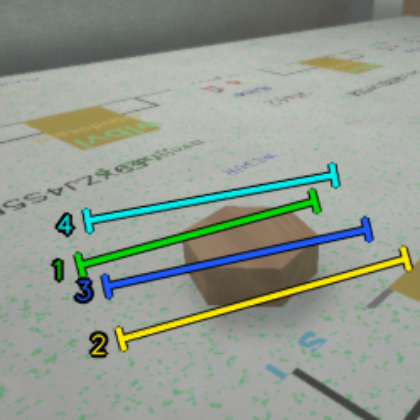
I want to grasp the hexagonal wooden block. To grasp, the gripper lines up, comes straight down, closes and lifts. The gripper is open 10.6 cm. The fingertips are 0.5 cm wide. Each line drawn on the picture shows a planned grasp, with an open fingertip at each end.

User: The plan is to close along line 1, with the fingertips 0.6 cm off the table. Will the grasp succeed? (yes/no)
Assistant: no
